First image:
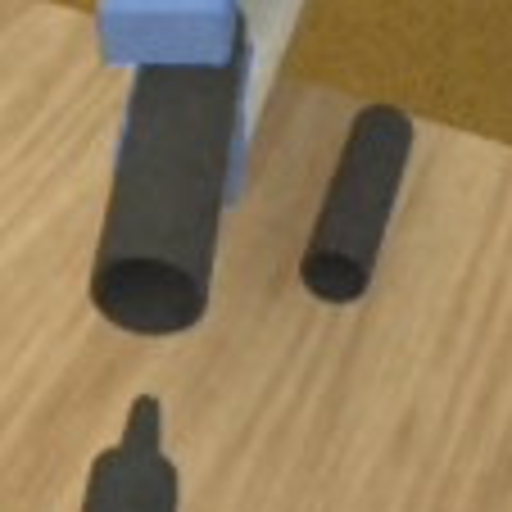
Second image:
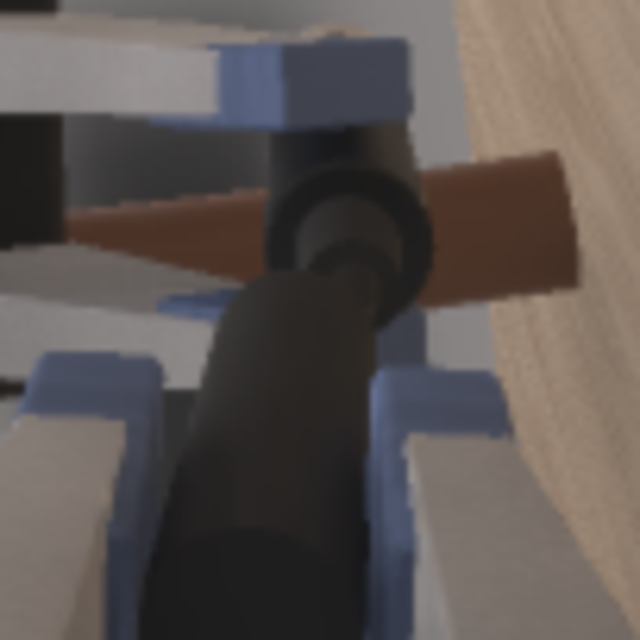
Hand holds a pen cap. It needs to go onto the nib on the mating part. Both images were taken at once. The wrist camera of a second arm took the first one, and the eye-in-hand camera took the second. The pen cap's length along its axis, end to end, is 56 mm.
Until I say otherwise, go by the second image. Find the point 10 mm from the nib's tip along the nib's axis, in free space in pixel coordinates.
(358, 354)
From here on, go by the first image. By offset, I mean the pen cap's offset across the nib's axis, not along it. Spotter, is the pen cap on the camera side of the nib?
Yes
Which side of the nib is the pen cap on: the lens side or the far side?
the lens side
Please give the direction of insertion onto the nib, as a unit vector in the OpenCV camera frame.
[-0.15, 0.54, -0.83]
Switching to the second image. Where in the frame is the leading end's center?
(295, 349)
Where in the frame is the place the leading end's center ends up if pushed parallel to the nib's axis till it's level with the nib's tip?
(295, 309)
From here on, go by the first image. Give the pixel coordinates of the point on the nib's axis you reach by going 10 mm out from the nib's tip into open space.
(156, 344)
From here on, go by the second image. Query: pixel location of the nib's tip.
(355, 321)
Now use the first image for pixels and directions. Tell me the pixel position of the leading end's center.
(147, 295)
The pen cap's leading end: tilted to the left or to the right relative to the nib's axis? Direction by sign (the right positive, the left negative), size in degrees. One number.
-1
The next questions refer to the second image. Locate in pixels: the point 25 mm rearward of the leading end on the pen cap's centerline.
(278, 454)
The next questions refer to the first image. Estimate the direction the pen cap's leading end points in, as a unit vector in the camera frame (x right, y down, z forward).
[-0.16, 0.58, -0.80]
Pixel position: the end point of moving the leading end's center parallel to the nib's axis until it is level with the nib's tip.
(134, 369)
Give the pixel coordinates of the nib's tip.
(146, 404)
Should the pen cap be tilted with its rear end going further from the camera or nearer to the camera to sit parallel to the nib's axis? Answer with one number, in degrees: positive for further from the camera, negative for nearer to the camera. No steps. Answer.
3
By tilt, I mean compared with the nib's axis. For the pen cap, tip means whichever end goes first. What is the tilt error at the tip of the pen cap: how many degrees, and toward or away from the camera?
3° away from the camera
